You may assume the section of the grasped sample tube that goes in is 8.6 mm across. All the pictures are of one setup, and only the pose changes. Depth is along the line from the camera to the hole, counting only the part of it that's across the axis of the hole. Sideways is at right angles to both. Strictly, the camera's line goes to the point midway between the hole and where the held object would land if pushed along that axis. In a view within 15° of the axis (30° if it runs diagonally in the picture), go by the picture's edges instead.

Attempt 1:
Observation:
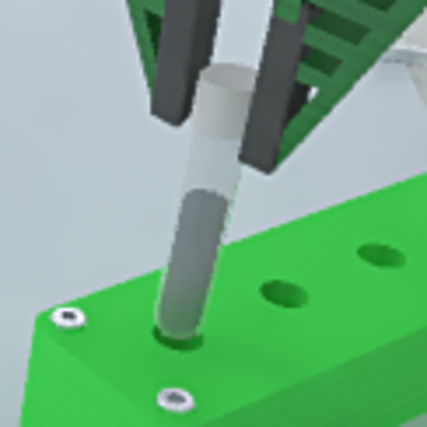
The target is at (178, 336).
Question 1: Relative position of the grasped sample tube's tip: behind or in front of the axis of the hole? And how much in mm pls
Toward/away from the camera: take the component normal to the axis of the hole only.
1.5 mm in front
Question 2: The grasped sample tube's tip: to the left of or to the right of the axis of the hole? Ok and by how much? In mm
0.6 mm left
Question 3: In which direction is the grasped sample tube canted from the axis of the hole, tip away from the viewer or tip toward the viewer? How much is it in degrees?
0°
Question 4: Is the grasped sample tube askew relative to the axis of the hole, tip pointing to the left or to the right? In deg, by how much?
0°
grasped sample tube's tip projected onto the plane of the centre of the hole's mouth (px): (173, 339)

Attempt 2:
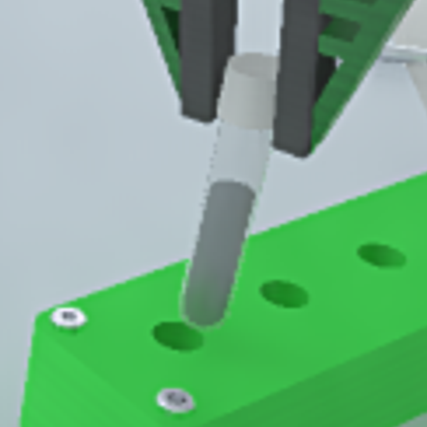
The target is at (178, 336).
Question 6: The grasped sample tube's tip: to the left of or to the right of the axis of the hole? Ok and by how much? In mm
3.1 mm right
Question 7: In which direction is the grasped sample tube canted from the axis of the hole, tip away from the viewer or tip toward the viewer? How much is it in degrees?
0°
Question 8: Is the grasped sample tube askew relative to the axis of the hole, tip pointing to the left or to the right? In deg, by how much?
0°
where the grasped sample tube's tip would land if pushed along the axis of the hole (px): (196, 339)

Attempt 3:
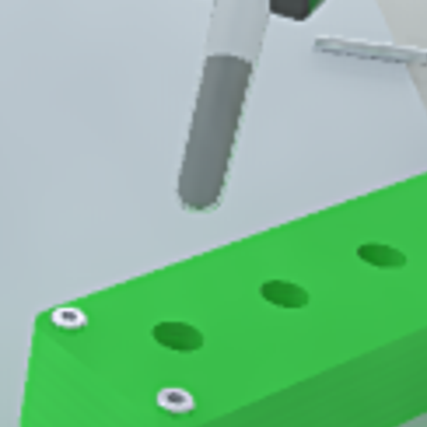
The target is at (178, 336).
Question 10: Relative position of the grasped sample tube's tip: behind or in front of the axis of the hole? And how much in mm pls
7.4 mm behind
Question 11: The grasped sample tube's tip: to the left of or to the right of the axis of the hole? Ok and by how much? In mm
2.1 mm left
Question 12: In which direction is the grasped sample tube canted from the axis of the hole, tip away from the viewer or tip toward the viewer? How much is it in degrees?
1° toward
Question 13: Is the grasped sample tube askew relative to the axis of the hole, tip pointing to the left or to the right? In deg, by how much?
1° left
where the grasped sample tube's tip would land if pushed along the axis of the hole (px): (171, 311)

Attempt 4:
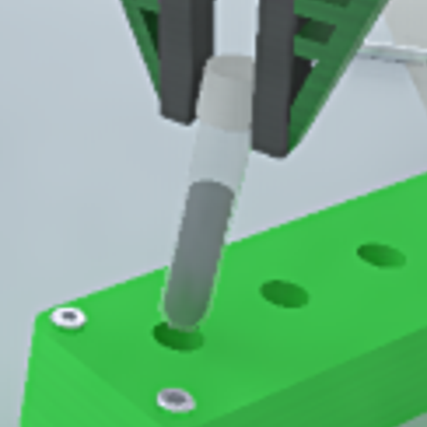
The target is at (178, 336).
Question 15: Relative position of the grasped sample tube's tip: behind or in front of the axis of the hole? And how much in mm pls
0.0 mm
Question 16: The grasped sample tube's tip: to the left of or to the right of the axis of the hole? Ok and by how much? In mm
0.0 mm
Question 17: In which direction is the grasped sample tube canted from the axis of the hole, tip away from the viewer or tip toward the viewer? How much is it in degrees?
0°
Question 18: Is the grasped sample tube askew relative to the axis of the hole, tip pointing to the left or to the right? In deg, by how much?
0°
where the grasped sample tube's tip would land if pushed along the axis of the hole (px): (178, 336)

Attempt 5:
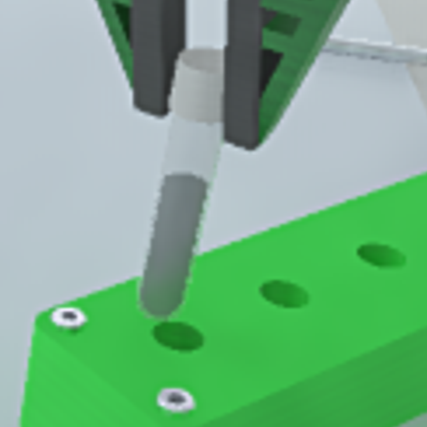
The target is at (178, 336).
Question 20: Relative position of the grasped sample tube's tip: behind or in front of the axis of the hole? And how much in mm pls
1.3 mm behind
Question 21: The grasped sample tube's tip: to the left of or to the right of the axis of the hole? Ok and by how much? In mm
4.4 mm left
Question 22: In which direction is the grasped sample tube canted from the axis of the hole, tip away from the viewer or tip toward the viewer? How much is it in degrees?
0°
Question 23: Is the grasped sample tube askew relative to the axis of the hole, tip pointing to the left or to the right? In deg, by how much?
0°
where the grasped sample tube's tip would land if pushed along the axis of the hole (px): (154, 326)

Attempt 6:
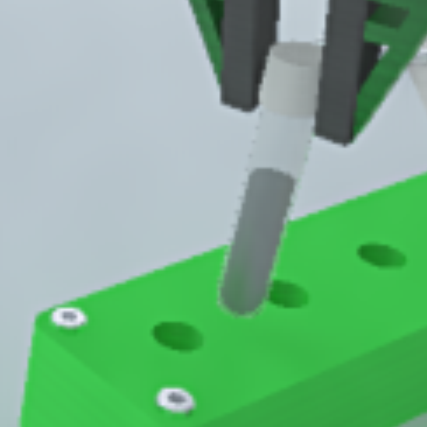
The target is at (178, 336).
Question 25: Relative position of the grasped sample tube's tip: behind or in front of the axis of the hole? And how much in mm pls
5.4 mm behind
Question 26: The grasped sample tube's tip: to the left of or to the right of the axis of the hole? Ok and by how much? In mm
8.7 mm right
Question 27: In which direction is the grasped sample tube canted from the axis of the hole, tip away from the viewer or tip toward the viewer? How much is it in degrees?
0°
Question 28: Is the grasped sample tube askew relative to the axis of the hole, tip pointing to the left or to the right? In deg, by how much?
0°
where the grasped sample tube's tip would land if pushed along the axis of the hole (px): (232, 331)

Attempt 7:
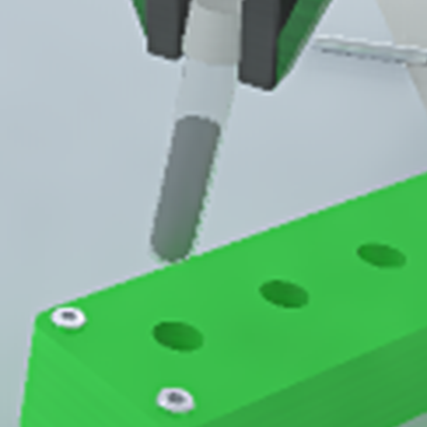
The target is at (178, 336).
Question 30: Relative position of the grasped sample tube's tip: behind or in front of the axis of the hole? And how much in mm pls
5.7 mm behind
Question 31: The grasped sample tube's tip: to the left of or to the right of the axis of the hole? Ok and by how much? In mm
4.6 mm left
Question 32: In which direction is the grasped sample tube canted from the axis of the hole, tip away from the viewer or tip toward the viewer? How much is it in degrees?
3° away
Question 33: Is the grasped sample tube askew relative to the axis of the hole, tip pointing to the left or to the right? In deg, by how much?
1° left
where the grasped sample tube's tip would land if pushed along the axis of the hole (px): (155, 313)

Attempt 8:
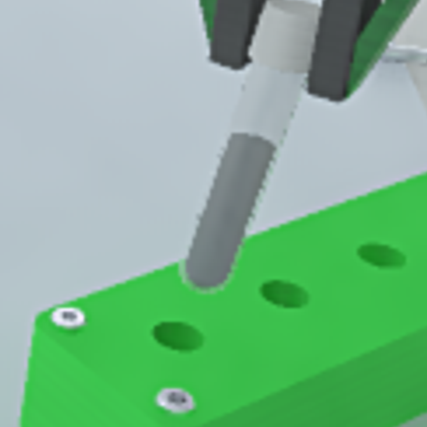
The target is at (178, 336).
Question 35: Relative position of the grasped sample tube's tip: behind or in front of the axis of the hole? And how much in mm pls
3.2 mm in front
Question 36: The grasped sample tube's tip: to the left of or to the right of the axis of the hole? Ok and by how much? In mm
1.6 mm right
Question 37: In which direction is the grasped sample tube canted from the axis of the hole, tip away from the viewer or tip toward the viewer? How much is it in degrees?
6° toward
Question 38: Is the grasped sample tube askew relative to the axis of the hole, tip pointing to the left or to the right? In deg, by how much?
6° left
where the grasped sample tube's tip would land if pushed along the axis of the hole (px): (185, 348)
